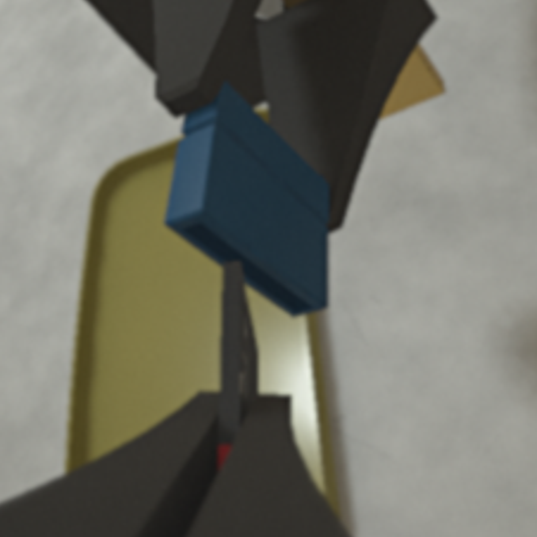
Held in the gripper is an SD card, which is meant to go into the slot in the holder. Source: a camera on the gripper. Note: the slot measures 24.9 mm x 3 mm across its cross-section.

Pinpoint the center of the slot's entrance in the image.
(252, 272)

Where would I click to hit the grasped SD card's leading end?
(242, 309)

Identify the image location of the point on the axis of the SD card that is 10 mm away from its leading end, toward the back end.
(242, 381)

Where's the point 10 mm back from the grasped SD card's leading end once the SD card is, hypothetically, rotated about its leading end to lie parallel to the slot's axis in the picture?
(237, 381)

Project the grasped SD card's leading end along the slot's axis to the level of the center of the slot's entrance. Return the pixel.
(244, 274)

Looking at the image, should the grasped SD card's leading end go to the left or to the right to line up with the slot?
right

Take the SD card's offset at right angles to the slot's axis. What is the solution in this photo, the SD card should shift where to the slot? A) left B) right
B

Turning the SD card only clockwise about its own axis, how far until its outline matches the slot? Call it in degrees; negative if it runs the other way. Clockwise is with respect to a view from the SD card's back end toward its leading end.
-32
